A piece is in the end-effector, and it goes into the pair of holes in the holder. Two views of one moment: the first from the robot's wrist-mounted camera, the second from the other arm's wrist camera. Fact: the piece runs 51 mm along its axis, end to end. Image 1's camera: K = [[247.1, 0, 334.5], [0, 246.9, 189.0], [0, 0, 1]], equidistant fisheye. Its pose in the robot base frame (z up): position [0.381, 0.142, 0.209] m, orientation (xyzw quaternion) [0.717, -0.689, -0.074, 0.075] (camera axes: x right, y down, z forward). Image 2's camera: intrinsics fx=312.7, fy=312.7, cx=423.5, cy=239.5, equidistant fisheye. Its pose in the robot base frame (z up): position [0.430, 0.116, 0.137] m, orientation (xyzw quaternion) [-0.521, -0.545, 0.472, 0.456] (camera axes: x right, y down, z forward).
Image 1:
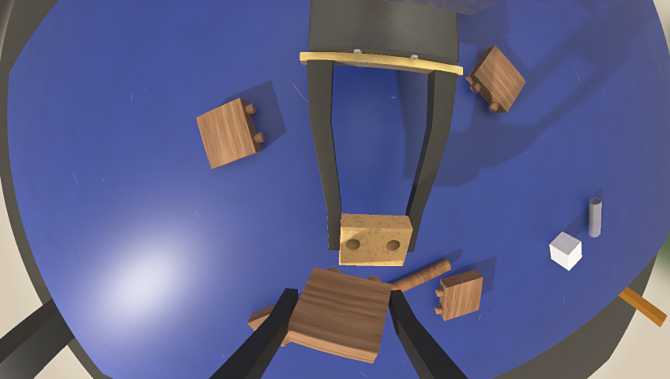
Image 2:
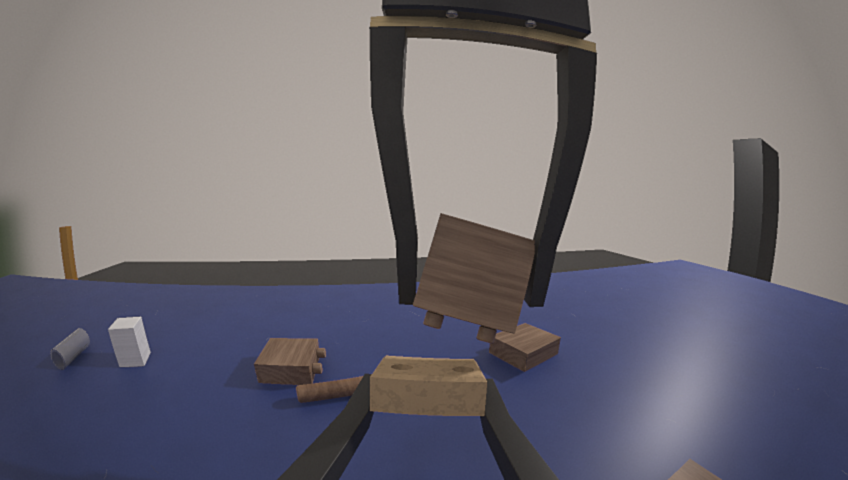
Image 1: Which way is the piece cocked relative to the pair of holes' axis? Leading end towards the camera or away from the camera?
Towards

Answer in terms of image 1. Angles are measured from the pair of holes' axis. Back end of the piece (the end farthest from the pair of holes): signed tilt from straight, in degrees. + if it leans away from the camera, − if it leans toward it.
3°

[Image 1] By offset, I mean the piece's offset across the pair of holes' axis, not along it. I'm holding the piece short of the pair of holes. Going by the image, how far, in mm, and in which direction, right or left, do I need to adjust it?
13.5 mm, right

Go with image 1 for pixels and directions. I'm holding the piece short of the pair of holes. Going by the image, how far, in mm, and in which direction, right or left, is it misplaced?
13.5 mm, left

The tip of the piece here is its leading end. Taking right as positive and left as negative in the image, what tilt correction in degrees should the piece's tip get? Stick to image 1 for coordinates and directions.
-15°

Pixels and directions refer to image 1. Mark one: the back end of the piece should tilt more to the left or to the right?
right

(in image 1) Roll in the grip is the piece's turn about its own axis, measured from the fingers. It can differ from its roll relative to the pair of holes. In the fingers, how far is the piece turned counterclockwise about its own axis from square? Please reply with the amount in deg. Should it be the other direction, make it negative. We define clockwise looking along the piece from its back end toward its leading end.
-2

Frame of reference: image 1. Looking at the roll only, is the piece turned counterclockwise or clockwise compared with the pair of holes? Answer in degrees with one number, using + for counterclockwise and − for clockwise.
0

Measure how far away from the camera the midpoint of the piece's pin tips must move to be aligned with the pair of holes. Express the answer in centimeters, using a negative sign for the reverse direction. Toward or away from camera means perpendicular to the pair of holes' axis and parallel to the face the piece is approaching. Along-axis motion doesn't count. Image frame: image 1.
-1.32

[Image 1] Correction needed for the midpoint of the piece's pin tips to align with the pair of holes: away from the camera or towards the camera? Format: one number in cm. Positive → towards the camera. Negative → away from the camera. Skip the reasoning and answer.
1.32
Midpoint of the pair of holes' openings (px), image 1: (373, 245)
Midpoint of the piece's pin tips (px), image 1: (354, 275)
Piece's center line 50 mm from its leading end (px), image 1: (330, 346)
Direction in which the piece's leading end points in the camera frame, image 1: [0.28, -0.52, 0.81]
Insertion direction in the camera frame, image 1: [0.04, -0.47, 0.88]
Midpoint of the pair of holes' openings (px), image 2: (432, 368)
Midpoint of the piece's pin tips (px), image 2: (458, 334)
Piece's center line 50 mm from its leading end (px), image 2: (485, 233)
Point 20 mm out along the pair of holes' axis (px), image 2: (434, 322)
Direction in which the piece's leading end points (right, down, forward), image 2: [-0.28, 0.94, -0.21]
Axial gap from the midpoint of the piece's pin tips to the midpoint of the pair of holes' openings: 1.27 cm
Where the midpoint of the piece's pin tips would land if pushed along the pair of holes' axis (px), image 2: (456, 360)
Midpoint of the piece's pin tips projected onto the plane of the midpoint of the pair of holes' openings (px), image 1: (353, 261)
